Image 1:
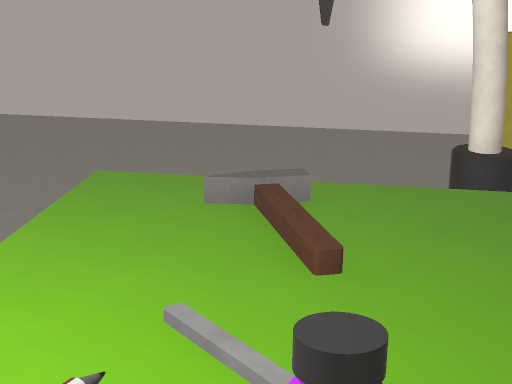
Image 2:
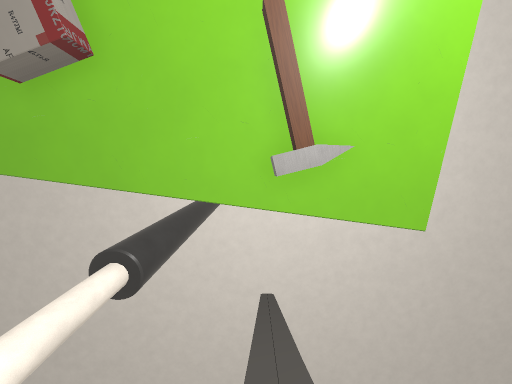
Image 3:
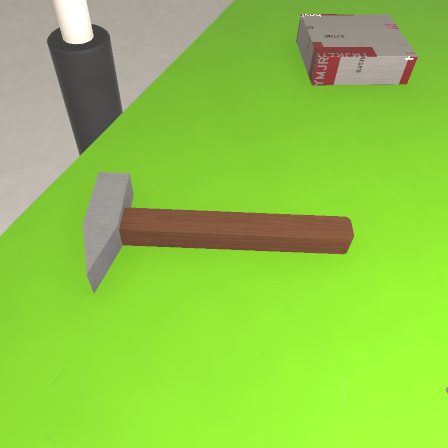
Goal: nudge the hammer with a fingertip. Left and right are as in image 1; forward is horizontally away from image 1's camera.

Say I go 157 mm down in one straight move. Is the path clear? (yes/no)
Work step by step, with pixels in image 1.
Path of the gripper's tip: (325, 25) to (320, 149)
Height above the table: 193 mm to 36 mm
Nothing is in the way.
Answer: yes
